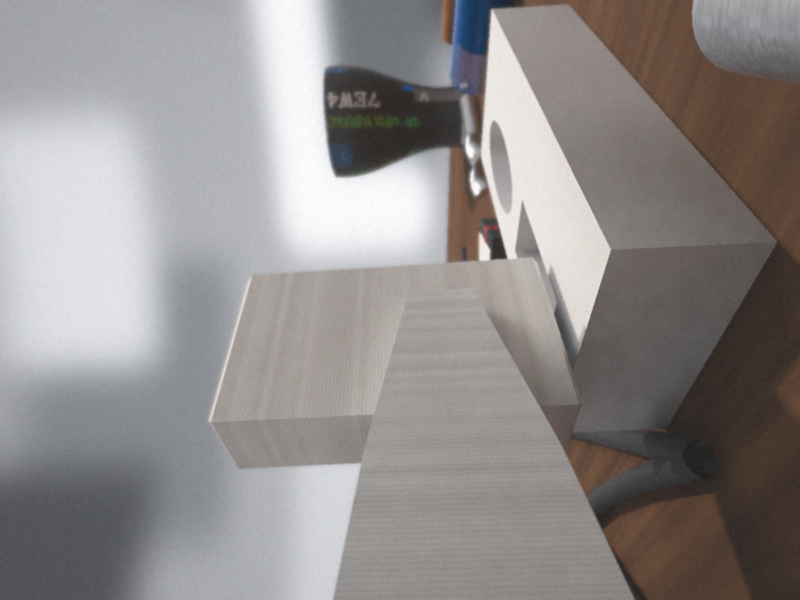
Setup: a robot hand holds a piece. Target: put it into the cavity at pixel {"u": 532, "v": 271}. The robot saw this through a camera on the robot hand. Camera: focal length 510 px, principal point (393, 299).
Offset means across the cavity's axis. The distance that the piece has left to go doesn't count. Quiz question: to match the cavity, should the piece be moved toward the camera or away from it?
Away from it
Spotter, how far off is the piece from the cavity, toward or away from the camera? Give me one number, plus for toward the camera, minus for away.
+22 mm
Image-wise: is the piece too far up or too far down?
Too far down
